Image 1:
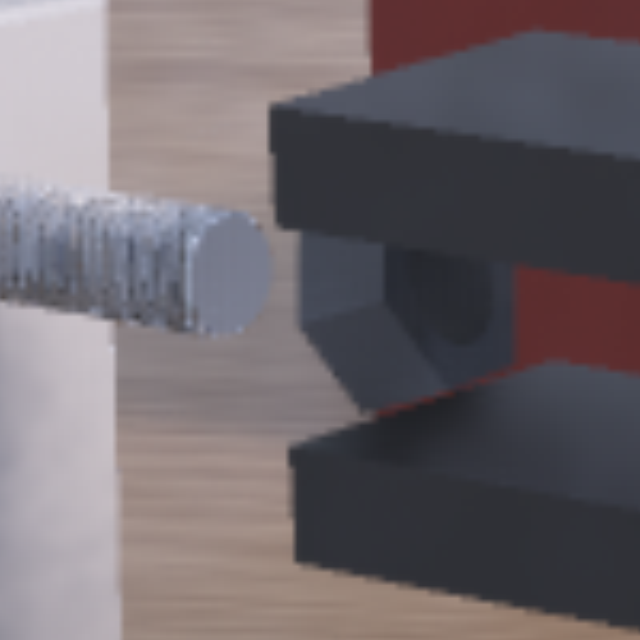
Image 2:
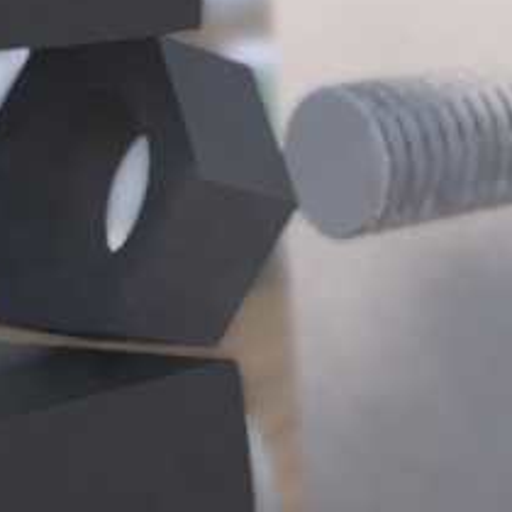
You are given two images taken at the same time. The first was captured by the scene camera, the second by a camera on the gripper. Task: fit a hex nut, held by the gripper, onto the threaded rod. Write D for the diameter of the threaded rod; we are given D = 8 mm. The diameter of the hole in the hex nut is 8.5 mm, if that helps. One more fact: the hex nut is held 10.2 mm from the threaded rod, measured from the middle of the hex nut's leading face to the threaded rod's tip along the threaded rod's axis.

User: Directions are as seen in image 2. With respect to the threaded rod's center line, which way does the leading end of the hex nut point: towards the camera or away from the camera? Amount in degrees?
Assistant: 13° away

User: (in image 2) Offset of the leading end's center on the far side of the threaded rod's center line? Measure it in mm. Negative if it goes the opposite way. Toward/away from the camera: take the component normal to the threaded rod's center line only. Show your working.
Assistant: Image 2: leading end at [177, 205], threaded rod at [329, 163]
Image 1: leading end at [361, 301], threaded rod at [231, 275]
Let g be the gap along the axis, d the offset away from image 2's camera, and s the offset downward in image 2
s ≈ 0.6 mm
In image 2 it looks 7.2 mm out along the axis: 0.75 g + 0.66 d = 7.2
In image 1 it looks 8.0 mm out along the axis: 0.72 g - 0.63 d + 0.29 s = 8.0
Solving: g = 10.2 mm, d = -0.7 mm
Final answer: -0.7

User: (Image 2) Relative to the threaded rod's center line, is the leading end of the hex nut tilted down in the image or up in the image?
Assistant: down
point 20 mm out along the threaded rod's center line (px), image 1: [471, 314]
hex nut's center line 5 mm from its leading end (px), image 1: [426, 282]
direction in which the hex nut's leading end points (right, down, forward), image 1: [-0.77, 0.14, 0.62]
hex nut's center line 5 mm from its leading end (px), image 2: [102, 186]
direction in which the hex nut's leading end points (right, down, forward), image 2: [0.56, 0.27, 0.78]
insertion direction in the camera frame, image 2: [0.70, -0.05, 0.71]
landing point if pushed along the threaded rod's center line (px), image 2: [341, 174]
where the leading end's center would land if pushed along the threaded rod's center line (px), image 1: [240, 281]

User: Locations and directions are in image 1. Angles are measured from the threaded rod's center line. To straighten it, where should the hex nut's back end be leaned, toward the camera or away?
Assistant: It should be leaned toward the camera.

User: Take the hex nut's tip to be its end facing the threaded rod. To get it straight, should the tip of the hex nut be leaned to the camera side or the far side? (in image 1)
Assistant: Lean it 5° to the far side.

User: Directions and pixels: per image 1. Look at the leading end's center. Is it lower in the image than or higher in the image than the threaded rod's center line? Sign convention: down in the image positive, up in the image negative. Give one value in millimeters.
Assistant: +0.3
